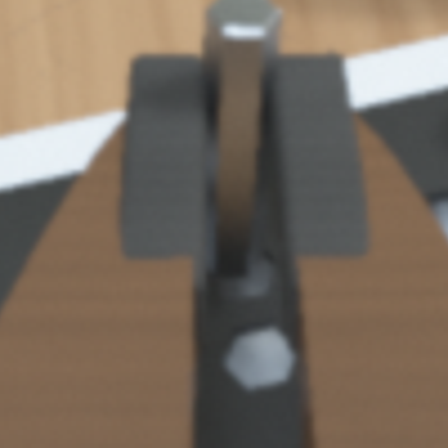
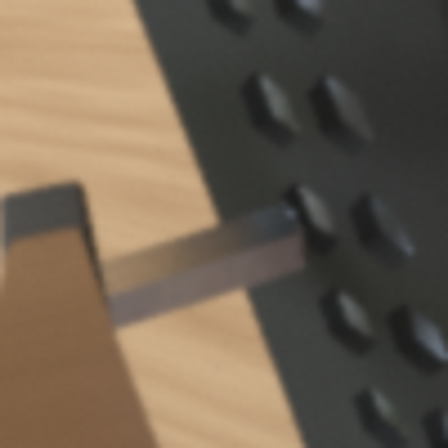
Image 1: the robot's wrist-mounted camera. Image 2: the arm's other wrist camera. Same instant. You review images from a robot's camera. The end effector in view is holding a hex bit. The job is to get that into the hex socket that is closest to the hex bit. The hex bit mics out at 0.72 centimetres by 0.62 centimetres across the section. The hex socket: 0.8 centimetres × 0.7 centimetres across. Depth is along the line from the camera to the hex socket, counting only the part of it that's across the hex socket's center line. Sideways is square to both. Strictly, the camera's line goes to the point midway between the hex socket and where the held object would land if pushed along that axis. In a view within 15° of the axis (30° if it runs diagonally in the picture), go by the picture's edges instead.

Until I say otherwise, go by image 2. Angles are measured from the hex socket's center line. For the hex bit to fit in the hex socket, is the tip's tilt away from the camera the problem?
No
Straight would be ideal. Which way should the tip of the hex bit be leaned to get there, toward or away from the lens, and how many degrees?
Away from the lens, 7.7°
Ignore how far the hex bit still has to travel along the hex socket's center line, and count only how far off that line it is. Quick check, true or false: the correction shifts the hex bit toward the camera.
True
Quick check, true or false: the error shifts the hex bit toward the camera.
False
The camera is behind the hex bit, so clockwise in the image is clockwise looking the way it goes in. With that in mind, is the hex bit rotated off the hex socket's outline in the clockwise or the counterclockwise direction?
It's rotated off in the clockwise direction.
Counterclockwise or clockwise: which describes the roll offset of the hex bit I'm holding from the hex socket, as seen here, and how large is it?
Clockwise, 11.0°.
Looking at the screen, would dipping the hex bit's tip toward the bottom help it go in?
No
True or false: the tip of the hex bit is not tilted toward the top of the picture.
True
